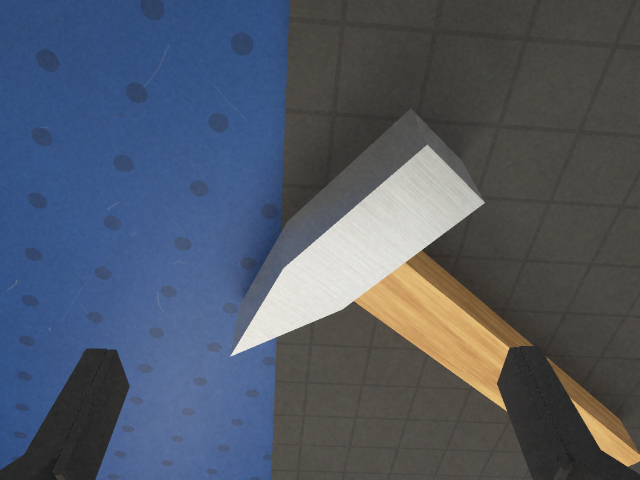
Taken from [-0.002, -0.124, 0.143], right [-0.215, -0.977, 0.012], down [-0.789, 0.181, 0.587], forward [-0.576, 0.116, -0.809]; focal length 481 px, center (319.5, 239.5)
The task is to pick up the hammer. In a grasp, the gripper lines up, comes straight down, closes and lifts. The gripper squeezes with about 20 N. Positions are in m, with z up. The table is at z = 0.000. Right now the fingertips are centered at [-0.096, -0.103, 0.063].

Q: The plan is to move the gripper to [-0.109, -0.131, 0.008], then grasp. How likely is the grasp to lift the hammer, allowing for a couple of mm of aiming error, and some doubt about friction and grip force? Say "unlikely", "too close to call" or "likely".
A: too close to call

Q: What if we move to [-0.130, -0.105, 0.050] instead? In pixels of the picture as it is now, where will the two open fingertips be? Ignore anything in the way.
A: [191, 399] and [493, 397]
